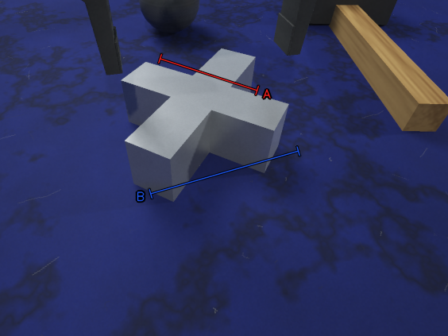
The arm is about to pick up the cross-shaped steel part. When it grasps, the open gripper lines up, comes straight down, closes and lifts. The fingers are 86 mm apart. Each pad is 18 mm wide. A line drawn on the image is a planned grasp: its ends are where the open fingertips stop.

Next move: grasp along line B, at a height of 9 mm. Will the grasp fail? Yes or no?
Yes
